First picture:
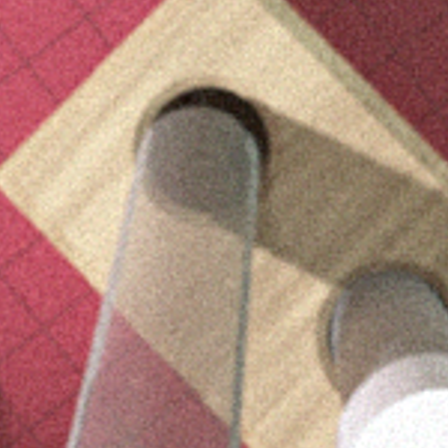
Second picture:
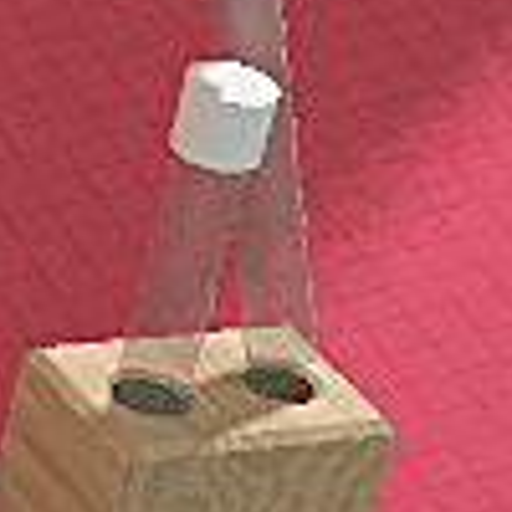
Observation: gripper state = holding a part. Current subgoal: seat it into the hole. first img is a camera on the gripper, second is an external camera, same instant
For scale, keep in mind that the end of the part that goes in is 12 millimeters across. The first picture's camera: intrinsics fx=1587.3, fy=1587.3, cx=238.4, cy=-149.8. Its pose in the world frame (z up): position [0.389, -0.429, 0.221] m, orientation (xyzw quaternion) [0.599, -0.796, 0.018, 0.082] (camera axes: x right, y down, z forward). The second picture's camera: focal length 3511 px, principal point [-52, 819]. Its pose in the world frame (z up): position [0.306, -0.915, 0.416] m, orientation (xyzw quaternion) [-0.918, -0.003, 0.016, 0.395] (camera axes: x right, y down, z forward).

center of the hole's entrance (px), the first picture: [207, 150]
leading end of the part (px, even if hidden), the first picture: [198, 159]
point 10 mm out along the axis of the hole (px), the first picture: [202, 158]
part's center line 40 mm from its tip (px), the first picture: [162, 397]
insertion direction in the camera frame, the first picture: [0.03, 0.11, 0.99]
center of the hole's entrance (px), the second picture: [280, 379]
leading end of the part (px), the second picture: [282, 359]
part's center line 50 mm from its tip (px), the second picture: [249, 70]
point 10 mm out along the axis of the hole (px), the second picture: [295, 327]
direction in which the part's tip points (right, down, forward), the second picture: [0.15, 0.86, 0.49]
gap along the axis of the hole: 3.3 mm
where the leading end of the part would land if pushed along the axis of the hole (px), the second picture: [277, 376]
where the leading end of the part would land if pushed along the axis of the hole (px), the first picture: [200, 156]
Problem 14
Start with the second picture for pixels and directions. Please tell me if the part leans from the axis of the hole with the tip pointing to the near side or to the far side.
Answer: near side
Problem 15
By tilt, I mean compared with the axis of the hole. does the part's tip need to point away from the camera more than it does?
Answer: yes
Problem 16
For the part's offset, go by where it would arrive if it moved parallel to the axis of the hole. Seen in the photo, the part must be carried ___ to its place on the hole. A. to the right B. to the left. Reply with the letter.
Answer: A
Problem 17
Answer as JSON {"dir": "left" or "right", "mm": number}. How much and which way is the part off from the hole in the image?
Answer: {"dir": "left", "mm": 0.6}
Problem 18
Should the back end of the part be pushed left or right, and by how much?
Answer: Right, 21°
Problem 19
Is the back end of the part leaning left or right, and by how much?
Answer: Left, 21°
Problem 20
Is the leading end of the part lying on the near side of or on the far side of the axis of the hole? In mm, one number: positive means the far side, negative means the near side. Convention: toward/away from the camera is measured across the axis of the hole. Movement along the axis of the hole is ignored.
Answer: 0.8
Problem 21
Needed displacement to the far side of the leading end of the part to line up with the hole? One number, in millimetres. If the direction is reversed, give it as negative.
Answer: -0.8
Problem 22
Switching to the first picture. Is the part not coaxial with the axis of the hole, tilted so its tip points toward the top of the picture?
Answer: yes
